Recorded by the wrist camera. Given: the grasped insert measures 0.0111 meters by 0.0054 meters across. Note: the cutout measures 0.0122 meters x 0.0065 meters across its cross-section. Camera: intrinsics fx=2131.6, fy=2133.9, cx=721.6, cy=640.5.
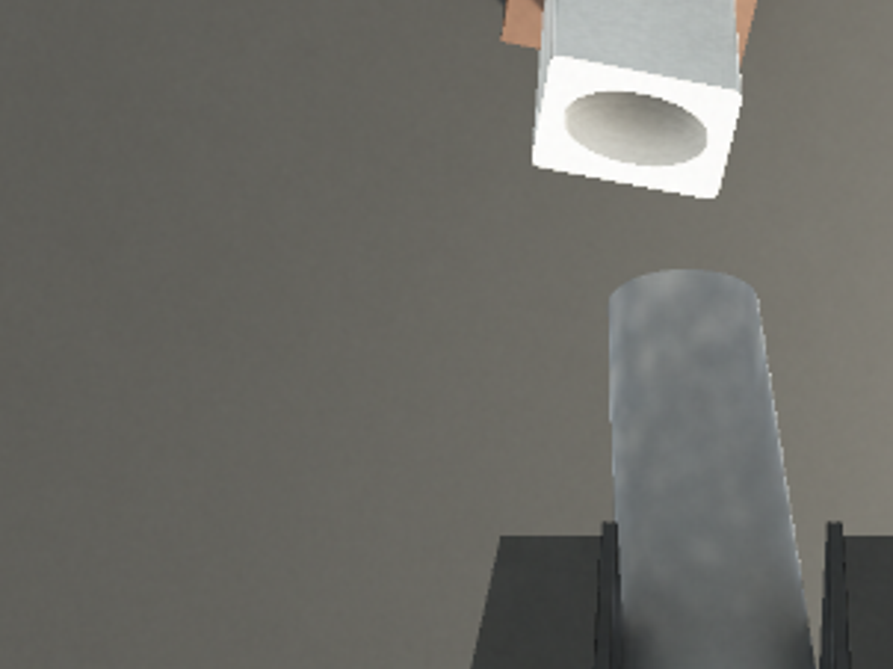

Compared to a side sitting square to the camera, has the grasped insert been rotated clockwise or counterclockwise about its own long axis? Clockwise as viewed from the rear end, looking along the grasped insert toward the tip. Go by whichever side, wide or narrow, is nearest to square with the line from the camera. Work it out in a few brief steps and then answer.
Across its tip, its midline runs from (617, 301) to (747, 297)
Square to the camera, that would run from (617, 305) to (747, 293)
So it's rolled about 4° clockwise
So: clockwise
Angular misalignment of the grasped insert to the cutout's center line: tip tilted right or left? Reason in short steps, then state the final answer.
Tip at (682, 299)
30 mm back along its center line: (702, 512)
If it were straight, that would be at (689, 557)
The difference has a component of 12.9 px right
At about 15.88 px/mm, that's 12.9 / 15.88 = 0.8 mm
Its rear end leans asin(0.8 / 30) = 2° that way, so its tip points left
So: left
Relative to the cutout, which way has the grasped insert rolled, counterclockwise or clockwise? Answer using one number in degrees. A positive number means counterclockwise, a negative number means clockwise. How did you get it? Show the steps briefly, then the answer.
Across its tip, its midline runs from (617, 301) to (747, 297)
Matched to the cutout, that would run from (618, 287) to (746, 310)
So it's rolled about 13° counterclockwise
So: 13
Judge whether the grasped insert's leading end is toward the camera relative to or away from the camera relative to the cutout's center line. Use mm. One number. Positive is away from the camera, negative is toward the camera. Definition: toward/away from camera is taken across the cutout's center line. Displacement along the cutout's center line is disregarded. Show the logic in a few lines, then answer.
Tip at (682, 299), cutout at (636, 129)
Gap along the axis ≈ 24.4 mm
Pushed straight in, it lands at (678, 137)
Its miss has a component of 8.8 px away from the camera
Scale that way ≈ 10.99 px/mm
Offset = 8.8 / 10.99 = 0.8 mm
So: 0.8
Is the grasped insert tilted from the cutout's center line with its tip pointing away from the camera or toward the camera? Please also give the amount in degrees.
away, 7°
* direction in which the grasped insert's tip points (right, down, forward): [-0.06, -0.57, 0.82]
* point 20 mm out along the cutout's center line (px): (635, 258)
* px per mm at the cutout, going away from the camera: 11.0
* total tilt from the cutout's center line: 7°
